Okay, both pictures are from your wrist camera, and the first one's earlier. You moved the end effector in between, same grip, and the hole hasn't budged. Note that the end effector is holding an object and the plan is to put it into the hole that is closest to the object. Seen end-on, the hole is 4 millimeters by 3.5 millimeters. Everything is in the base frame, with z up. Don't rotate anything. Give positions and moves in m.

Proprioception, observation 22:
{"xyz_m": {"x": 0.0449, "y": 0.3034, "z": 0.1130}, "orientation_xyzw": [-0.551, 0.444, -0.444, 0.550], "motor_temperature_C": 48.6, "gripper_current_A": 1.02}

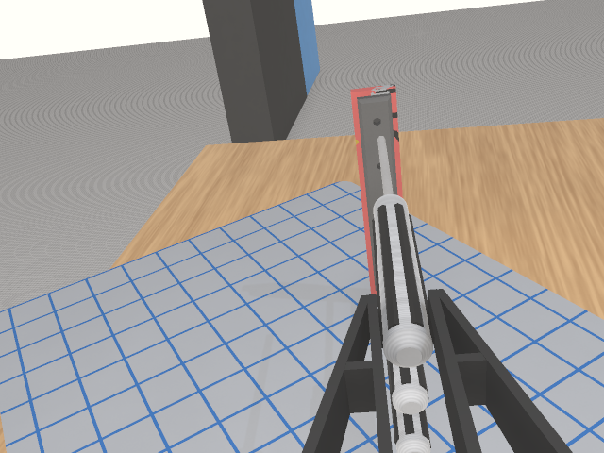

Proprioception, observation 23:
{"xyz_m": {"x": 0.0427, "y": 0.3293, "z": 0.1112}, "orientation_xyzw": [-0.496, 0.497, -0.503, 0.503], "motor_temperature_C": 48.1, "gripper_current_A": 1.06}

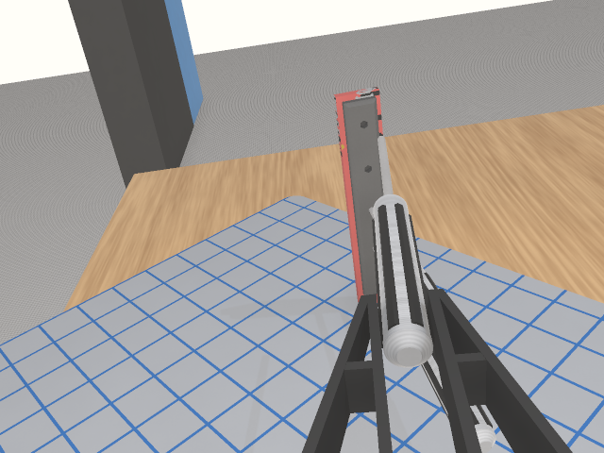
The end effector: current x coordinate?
0.0427
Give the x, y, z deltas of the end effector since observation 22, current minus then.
{"x": -0.0022, "y": 0.0259, "z": -0.0018}
